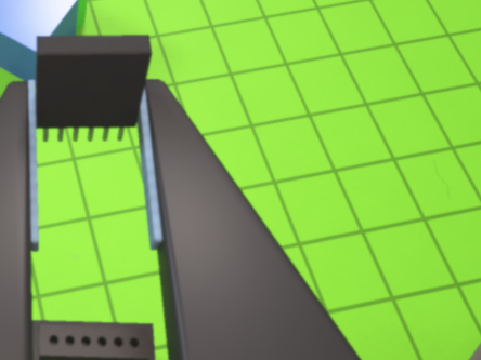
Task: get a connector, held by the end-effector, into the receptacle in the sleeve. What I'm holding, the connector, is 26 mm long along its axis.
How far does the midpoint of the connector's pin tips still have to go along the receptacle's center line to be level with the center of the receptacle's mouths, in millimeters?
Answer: Hard to tell when looking along the axis: roughly 3 to 16 mm. A look from the side would help.
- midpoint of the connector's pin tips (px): (82, 139)

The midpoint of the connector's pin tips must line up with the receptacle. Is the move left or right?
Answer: right

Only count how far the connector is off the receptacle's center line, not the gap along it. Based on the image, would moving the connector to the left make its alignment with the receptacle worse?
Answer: Yes
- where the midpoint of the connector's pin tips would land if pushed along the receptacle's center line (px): (79, 158)

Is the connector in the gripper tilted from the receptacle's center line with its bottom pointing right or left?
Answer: right
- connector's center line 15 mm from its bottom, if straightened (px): (88, 98)

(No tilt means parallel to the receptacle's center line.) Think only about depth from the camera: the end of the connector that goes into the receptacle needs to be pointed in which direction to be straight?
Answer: Away from the camera

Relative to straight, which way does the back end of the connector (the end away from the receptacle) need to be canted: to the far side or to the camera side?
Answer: Camera side
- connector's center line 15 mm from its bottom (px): (88, 87)
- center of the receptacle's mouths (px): (94, 341)

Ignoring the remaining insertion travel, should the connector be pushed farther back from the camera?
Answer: No.
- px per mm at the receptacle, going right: 6.4

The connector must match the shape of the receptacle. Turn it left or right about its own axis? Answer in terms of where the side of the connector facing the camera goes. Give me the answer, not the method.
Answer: left
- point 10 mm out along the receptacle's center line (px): (99, 329)
